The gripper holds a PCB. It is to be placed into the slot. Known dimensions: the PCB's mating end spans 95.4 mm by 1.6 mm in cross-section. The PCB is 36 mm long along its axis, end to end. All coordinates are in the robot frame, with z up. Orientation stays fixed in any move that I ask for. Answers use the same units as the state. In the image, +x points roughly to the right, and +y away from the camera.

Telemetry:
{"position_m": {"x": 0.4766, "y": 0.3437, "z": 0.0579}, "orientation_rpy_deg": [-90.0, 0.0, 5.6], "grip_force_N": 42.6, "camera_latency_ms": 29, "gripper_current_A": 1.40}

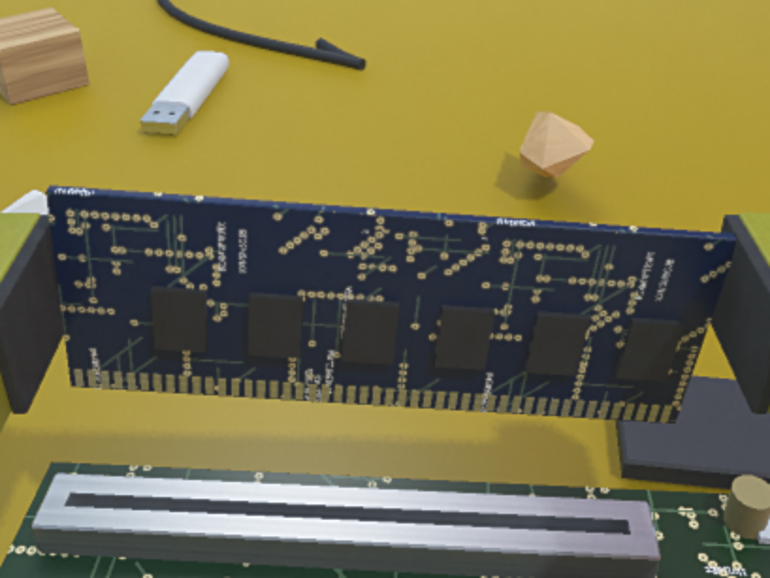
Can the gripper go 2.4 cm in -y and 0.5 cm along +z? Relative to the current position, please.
{"x": 0.0000, "y": -0.0240, "z": 0.0050}
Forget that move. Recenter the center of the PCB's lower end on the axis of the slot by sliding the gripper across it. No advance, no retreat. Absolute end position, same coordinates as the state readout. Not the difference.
{"x": 0.4708, "y": 0.3421, "z": 0.0579}
